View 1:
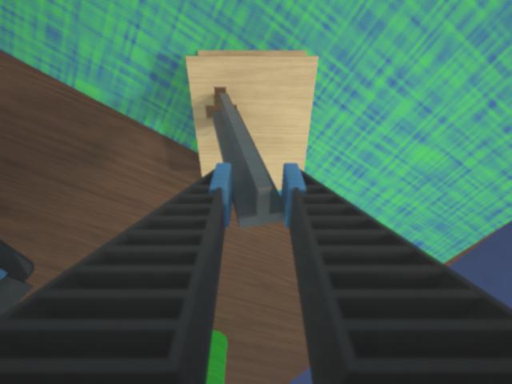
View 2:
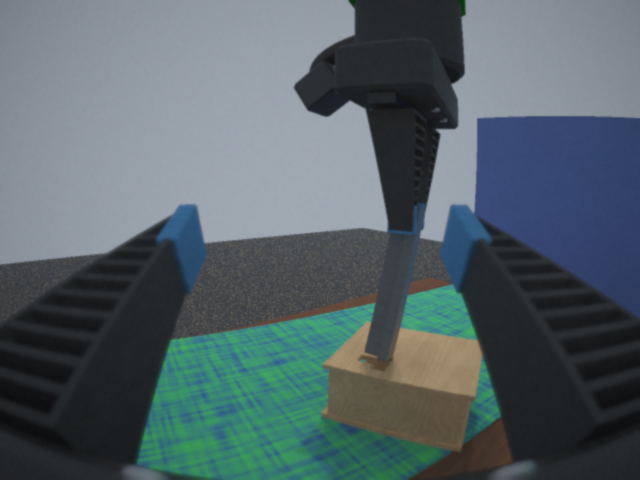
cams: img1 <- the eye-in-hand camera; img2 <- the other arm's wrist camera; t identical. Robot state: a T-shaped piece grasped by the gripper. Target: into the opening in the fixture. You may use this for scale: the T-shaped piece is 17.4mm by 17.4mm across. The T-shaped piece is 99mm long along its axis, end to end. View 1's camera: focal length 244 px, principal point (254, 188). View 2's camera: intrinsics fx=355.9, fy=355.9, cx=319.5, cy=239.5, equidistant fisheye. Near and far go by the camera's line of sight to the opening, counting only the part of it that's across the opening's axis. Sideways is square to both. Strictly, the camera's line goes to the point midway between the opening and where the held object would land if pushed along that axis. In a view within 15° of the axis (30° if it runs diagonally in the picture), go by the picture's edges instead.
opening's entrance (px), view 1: (220, 103)
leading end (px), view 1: (224, 106)
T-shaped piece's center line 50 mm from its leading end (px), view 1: (238, 142)
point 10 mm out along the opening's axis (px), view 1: (218, 108)
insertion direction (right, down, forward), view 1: [0.00, -0.55, 0.83]
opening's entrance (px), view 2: (373, 360)
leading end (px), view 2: (377, 355)
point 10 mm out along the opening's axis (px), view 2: (375, 347)
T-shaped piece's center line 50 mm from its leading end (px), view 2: (394, 281)
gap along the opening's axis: 3 mm
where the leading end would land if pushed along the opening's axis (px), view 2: (376, 359)
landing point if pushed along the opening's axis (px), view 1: (224, 105)

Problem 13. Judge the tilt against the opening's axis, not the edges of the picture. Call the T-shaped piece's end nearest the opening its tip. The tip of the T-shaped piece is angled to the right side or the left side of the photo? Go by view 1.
It is angled to the left side.

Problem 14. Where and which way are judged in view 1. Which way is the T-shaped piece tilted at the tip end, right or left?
Left

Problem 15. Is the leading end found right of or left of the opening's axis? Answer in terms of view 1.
right

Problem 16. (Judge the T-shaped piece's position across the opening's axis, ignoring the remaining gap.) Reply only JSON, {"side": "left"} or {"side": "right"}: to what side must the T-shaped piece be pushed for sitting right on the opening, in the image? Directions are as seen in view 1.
{"side": "left"}

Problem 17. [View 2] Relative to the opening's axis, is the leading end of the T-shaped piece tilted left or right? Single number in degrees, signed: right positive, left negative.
-8
